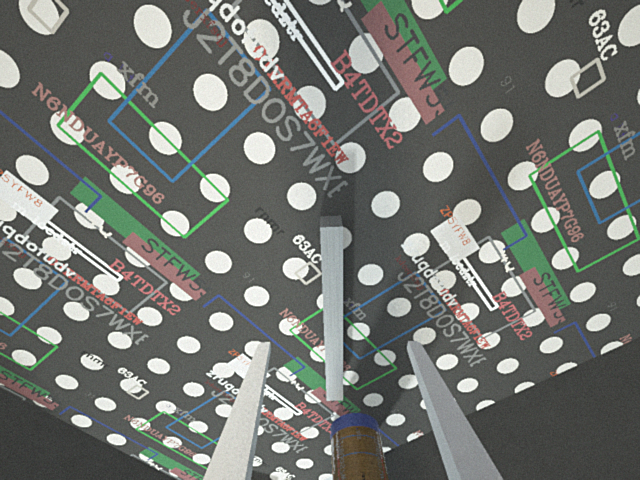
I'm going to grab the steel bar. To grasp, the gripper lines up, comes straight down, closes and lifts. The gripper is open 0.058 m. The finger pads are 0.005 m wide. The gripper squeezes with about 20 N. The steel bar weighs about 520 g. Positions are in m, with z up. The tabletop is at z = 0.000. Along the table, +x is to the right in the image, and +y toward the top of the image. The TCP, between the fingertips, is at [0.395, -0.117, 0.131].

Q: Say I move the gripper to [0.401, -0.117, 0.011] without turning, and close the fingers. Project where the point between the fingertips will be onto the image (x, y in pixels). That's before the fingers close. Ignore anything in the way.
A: [336, 226]

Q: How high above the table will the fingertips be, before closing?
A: 0.011 m

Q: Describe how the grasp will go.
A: It swings in the fingers, since they grip too far from its center of mass.
